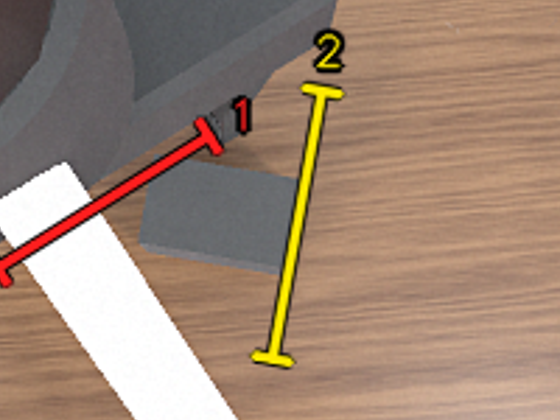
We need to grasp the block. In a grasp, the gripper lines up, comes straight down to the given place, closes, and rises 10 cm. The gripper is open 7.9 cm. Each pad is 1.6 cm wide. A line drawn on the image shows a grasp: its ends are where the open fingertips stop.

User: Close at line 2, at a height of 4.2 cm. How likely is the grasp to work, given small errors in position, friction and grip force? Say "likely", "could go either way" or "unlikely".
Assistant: unlikely
